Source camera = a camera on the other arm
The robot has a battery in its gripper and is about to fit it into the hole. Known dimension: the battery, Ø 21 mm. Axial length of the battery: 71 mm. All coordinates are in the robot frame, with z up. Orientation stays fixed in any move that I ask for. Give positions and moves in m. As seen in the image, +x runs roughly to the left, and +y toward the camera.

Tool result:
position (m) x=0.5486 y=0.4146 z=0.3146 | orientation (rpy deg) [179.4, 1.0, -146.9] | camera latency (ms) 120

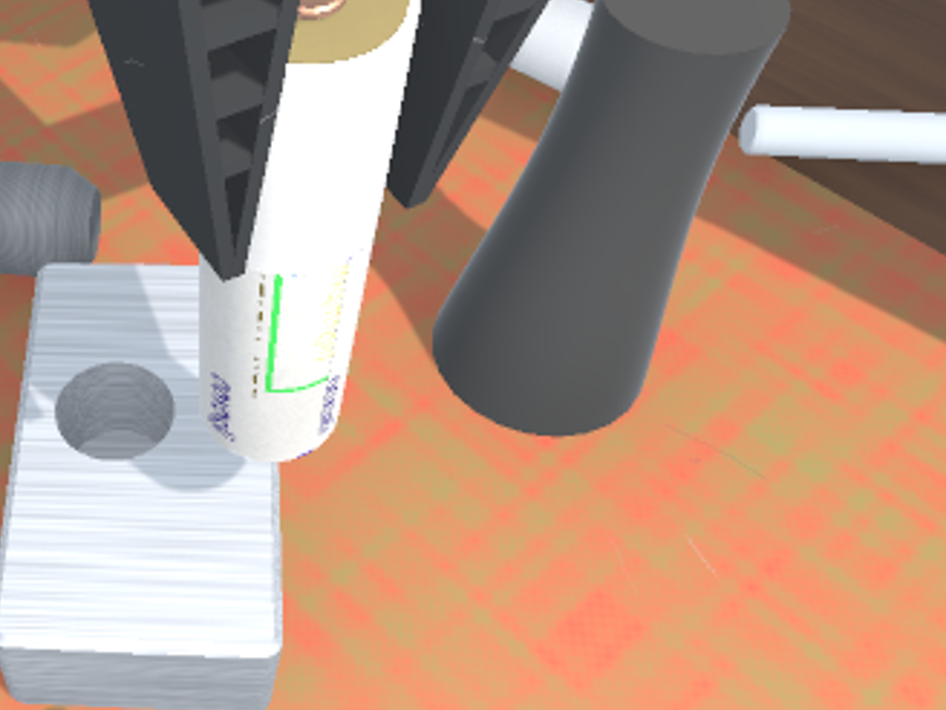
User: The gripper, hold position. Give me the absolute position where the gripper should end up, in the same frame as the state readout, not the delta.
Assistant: x=0.5486 y=0.4146 z=0.3146
